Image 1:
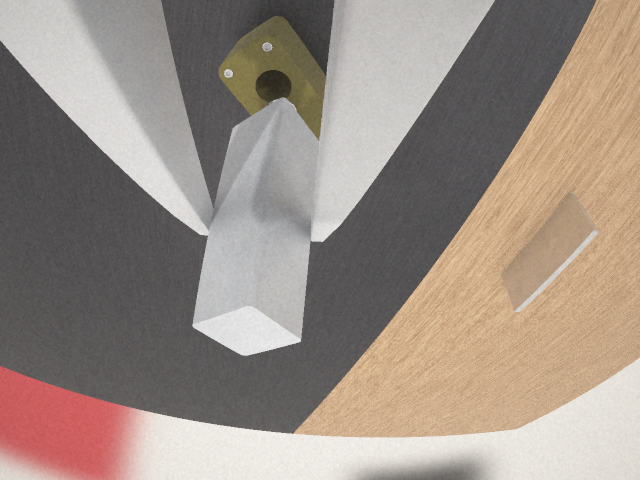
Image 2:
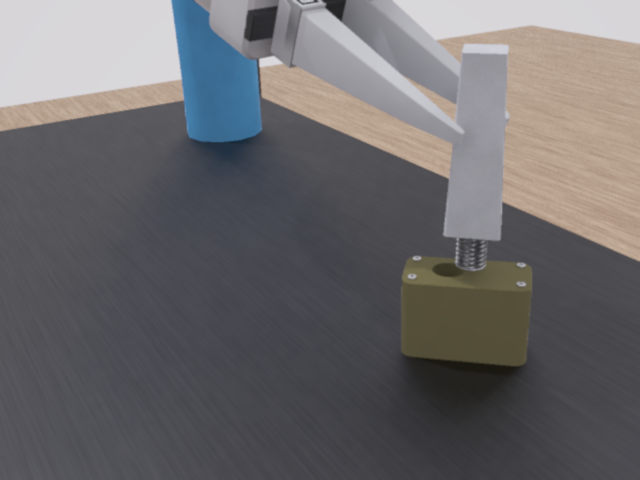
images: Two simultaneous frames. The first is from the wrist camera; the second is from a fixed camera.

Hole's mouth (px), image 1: [273, 86]
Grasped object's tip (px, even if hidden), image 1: [280, 112]
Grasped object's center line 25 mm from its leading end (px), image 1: [275, 141]
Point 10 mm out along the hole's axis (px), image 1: [270, 95]
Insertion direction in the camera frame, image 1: [0.00, -0.73, 0.69]
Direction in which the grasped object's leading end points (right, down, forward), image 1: [0.00, -0.74, 0.67]
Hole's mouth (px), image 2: [448, 269]
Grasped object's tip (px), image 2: [470, 265]
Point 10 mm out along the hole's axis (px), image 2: [449, 252]
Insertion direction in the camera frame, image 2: [0.04, 0.91, 0.41]
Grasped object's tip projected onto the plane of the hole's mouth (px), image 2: [470, 274]
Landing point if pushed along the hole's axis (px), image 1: [281, 108]
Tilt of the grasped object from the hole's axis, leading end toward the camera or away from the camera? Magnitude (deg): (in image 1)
1 degree toward
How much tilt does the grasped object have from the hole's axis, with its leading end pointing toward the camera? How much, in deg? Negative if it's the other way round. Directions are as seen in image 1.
1
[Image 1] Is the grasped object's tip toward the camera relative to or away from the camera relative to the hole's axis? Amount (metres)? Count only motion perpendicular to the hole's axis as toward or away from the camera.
0.0101 m away
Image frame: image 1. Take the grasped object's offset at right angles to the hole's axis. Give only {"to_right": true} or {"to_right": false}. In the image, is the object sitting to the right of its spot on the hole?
{"to_right": true}
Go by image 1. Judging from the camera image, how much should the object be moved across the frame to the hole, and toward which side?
6.3 mm toward the left
